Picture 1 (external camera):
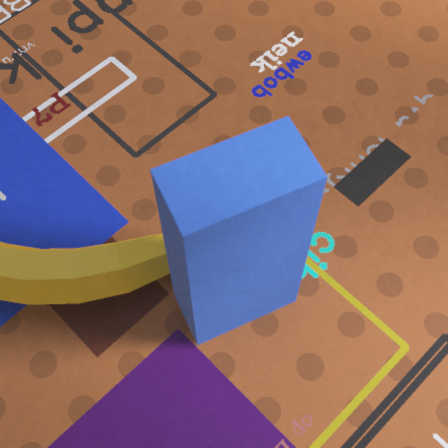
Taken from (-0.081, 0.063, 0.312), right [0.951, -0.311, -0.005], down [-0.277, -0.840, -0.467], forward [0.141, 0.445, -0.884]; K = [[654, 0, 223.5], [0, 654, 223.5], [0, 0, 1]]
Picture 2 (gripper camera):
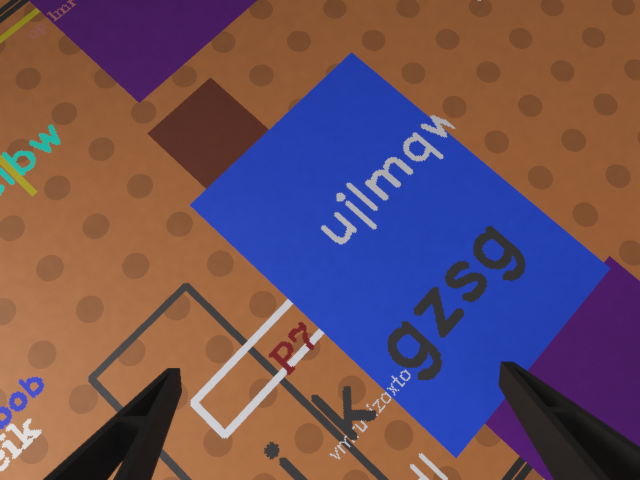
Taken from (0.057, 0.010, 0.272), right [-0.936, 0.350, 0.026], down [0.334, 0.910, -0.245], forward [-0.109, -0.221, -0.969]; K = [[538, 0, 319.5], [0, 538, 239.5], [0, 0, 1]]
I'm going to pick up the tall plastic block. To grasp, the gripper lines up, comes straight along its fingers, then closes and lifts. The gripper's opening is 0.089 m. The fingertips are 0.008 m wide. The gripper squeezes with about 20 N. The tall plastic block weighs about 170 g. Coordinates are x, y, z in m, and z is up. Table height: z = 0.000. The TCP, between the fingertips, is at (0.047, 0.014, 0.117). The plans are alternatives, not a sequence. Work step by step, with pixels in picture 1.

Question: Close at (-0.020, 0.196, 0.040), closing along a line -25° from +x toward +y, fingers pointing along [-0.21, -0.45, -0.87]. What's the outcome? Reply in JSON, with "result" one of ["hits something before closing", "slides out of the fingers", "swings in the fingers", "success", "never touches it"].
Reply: Open fingertips: (169, 210) and (357, 230)
Their height above the table: 0.040 m
Way in: clear.
The fingers overlap it by 0.010 m from their tips.
They meet a corner or a slope.
That's too steep for friction to hold.
Answer: {"result": "slides out of the fingers"}

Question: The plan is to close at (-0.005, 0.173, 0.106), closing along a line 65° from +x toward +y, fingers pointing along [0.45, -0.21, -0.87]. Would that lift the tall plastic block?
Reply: Open fingertips: (323, 288) and (335, 83)
Their height above the table: 0.106 m
Way in: clear.
The fingers overlap it by 0.016 m from their tips.
They meet a corner or a slope.
That's too steep for friction to hold.
Answer: No.

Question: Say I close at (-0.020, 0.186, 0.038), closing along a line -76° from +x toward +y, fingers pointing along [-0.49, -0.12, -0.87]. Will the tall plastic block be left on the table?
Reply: Open fingertips: (219, 172) and (326, 317)
Their height above the table: 0.038 m
Way in: clear.
The fingers overlap it by 0.022 m from their tips.
Width at the pads: 0.028 m
Once gripped, the pads press on it head-on.
Weight: about 170 g
Center of mass: (236, 247)
The pads can hold that.
Answer: No.
